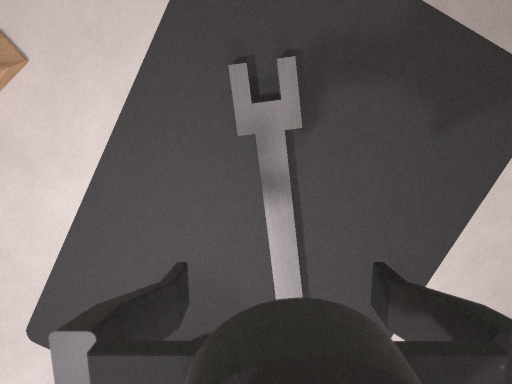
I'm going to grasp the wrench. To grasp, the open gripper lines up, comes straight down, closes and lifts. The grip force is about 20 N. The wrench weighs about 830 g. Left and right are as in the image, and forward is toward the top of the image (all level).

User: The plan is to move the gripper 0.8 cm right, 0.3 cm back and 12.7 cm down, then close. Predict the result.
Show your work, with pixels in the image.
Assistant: Open fingertips: (230, 218) and (328, 218)
Their height above the table: 0.7 cm
Way in: clear.
The fingers overlap it by 0.6 cm from their tips.
Width at the pads: 2.5 cm
Once gripped, the pads press on it about 5° from head-on.
Weight: about 830 g
Center of mass: (279, 218), 0.1 cm horizontally from the middle of where it's gripped
The pads can hold that.
Answer: It's held firmly, and lifts cleanly.

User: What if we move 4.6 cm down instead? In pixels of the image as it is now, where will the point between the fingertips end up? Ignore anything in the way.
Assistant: (274, 248)

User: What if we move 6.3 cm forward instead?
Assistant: (282, 145)

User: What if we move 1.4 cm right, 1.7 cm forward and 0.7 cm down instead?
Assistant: (309, 243)

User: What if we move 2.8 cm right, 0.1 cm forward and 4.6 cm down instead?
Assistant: (321, 246)

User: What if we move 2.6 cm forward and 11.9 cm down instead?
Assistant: (270, 186)

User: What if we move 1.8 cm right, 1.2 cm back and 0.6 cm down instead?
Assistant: (316, 301)

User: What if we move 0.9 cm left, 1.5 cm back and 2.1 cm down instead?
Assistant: (259, 292)
